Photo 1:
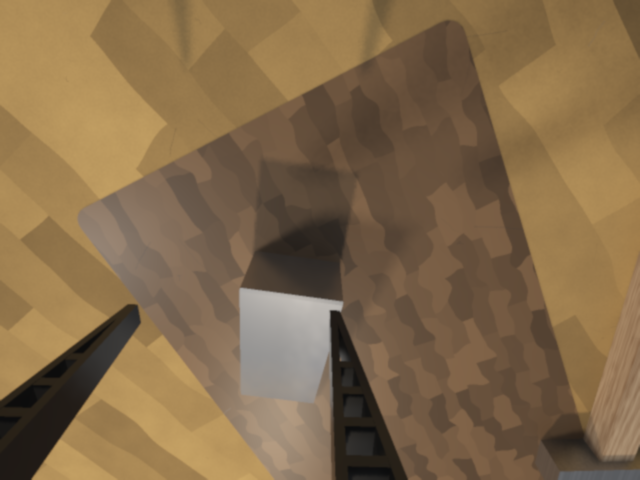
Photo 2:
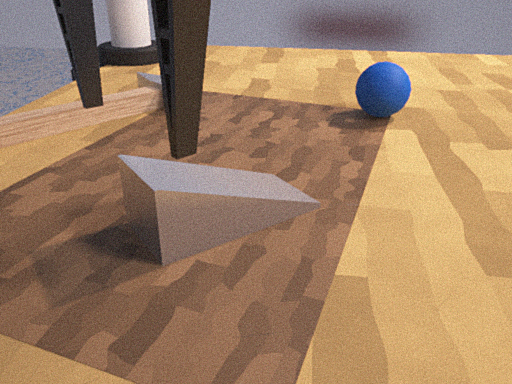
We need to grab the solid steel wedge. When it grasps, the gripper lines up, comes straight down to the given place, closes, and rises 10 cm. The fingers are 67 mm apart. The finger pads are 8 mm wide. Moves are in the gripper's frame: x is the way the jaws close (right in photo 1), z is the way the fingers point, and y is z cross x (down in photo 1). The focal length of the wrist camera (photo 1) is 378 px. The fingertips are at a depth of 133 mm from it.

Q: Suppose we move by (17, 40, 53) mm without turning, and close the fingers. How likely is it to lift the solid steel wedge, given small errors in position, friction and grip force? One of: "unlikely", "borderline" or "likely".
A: likely

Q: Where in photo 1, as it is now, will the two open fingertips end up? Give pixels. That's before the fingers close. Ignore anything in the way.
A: (230, 323) and (357, 326)

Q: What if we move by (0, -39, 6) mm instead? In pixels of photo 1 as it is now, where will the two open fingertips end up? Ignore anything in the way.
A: (129, 201) and (333, 208)
